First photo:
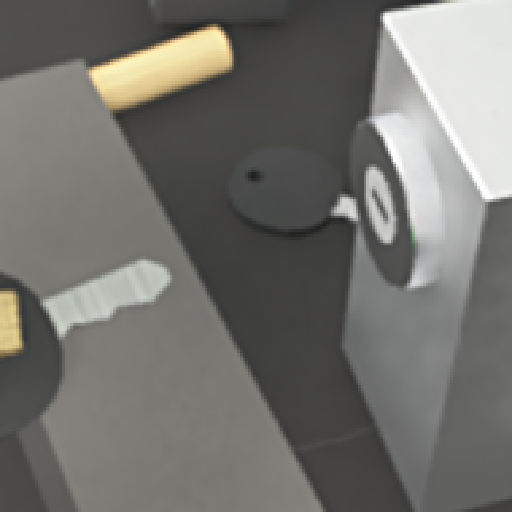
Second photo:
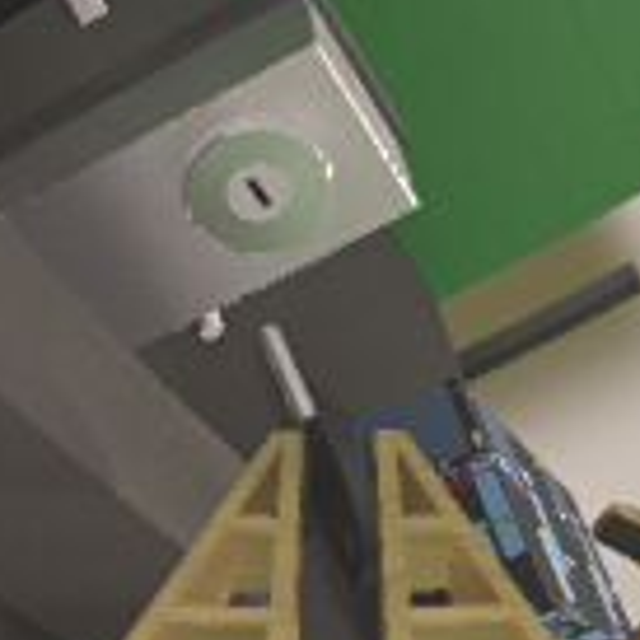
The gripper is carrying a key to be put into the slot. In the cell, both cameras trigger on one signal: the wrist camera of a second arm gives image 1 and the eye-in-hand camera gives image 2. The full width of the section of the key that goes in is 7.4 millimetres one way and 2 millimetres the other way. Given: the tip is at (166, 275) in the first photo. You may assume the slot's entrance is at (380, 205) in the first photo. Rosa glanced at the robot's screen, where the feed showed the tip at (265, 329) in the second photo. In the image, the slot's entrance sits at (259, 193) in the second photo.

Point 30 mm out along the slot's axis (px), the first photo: (212, 241)

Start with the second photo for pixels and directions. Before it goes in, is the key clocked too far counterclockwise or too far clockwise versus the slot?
clockwise

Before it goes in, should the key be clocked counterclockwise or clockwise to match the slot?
counterclockwise
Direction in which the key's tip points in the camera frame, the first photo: [0.79, -0.31, 0.52]

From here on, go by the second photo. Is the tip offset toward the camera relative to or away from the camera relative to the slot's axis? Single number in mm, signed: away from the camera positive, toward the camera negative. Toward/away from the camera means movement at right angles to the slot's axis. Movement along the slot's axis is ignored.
3.7
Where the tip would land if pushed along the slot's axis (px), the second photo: (254, 209)

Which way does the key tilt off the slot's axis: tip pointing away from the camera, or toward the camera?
Toward

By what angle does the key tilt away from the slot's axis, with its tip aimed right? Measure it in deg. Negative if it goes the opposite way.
-14.1
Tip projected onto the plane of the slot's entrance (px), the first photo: (384, 227)
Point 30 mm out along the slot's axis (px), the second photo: (268, 281)
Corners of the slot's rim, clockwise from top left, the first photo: (372, 185), (388, 216), (387, 225), (371, 194)
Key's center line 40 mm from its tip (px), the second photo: (352, 524)

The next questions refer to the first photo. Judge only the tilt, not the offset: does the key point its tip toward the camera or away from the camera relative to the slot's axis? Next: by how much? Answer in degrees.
Away, 17.0 degrees

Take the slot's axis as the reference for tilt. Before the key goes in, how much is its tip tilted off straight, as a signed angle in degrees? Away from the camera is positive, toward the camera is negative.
+17.0°

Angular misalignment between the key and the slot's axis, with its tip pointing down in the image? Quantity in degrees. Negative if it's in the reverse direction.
-9.5

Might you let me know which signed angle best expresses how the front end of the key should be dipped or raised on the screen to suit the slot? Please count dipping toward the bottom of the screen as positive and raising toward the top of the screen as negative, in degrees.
+9.5°
